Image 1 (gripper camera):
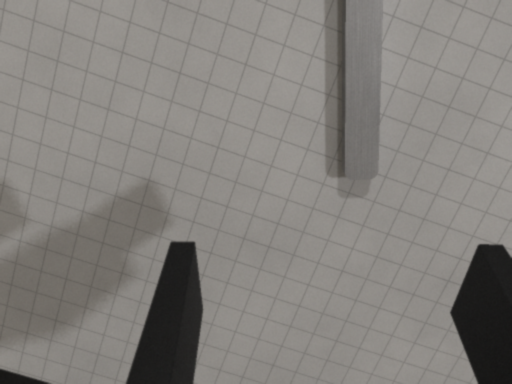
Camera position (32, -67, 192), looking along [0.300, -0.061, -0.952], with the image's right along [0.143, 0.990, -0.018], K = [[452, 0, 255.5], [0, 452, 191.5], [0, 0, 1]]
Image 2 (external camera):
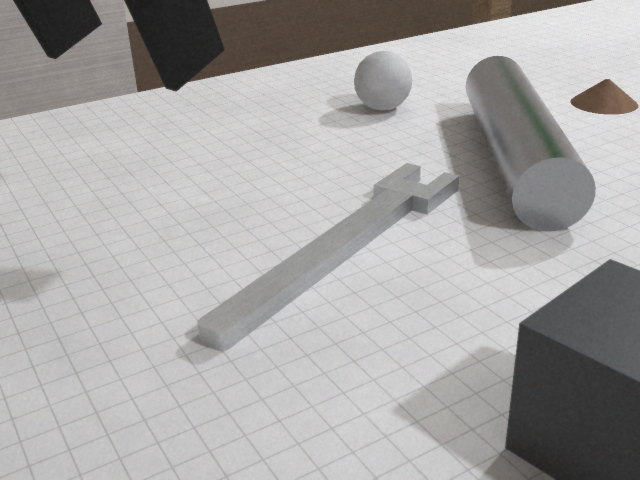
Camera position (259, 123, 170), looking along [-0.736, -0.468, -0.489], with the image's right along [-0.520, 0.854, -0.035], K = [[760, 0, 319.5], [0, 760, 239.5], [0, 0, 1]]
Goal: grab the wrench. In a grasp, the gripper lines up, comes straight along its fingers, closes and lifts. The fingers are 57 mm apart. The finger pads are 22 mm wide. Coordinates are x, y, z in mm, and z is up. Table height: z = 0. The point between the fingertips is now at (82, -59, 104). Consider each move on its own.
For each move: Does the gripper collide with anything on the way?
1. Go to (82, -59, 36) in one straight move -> No.
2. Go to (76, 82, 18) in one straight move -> Yes.
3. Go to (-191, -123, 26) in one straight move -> Yes.
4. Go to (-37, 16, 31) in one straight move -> No.
